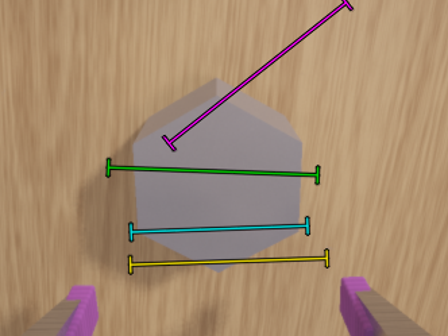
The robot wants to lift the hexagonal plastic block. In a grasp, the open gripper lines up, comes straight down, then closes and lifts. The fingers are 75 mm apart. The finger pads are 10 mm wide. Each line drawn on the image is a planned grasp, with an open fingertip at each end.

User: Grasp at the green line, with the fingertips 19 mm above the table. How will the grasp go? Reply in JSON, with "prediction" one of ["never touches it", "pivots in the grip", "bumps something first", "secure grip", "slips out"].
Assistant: {"prediction": "secure grip"}
